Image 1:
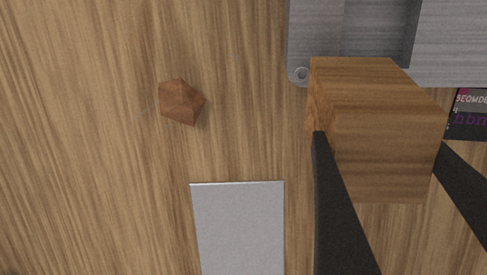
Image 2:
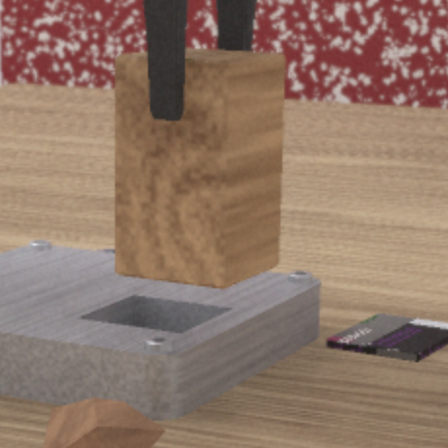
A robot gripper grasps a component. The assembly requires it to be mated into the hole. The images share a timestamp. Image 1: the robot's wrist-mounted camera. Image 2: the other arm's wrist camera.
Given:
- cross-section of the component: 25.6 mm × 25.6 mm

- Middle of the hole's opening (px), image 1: (378, 33)
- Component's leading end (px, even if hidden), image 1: (344, 92)
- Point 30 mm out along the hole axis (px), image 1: (408, 59)
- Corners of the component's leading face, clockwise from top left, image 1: (312, 57), (386, 58), (374, 125), (305, 124)
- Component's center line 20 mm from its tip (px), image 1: (358, 118)
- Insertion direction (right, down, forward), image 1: [0.01, -0.48, 0.88]
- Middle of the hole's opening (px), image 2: (156, 313)
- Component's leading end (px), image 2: (198, 271)
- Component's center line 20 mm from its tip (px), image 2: (199, 176)
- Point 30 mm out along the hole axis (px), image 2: (157, 180)
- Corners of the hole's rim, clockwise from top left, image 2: (76, 318), (133, 294), (233, 308), (181, 333)
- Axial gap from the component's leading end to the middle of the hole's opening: 14 mm
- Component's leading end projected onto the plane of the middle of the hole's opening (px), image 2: (197, 335)
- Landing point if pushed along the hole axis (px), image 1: (336, 78)
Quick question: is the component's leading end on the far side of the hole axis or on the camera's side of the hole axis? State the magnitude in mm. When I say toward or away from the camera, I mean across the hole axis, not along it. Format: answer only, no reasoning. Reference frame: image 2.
Camera's side, 19 mm
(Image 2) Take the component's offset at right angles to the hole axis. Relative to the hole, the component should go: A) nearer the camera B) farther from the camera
B
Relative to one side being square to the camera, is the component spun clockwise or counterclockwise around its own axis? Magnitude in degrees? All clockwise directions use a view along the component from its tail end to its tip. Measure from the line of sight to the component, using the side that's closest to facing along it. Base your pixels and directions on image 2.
Clockwise, 28 deg
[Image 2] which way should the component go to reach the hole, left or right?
left
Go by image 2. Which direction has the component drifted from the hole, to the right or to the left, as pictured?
It has drifted to the right.
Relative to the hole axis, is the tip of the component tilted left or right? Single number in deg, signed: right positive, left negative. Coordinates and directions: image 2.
0
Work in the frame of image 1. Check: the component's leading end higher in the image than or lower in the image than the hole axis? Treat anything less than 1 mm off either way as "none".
Lower
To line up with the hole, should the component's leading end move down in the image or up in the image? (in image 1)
Up
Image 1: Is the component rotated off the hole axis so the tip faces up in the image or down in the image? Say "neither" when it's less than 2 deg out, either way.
neither
